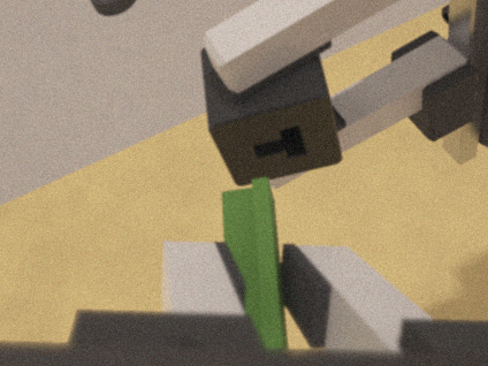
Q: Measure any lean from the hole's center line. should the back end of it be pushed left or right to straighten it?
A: right
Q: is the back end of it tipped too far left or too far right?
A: left
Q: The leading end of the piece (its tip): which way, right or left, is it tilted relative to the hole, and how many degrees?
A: Right, 3°
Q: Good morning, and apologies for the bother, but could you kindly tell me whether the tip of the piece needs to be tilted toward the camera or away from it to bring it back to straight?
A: Away
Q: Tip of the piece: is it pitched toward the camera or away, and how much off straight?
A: Toward, 4°
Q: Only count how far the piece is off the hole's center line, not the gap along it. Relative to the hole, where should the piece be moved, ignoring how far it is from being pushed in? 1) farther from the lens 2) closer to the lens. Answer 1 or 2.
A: 1
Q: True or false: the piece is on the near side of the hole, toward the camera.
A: True
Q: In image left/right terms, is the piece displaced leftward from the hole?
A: Yes
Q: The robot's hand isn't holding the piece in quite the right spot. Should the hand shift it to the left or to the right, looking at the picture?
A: It should shift it to the right.
